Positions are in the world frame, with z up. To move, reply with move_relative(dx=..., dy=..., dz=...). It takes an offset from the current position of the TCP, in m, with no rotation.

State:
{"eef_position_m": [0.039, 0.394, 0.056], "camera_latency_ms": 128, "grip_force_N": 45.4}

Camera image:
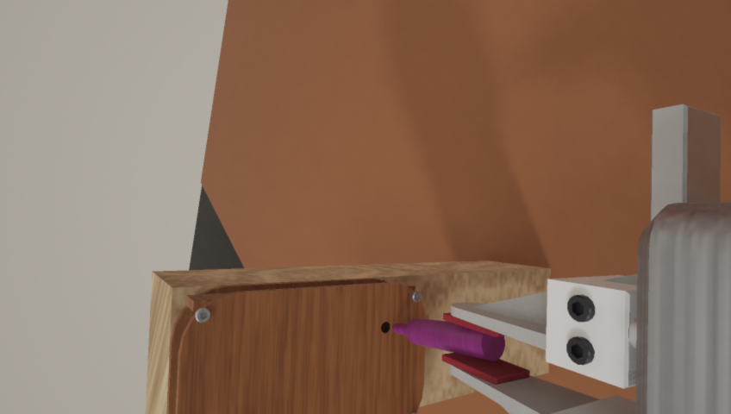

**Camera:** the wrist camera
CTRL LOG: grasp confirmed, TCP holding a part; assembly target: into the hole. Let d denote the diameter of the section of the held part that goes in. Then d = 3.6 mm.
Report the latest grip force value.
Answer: 45.4 N
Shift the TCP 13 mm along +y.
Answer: move_relative(dx=0.000, dy=0.013, dz=0.000)
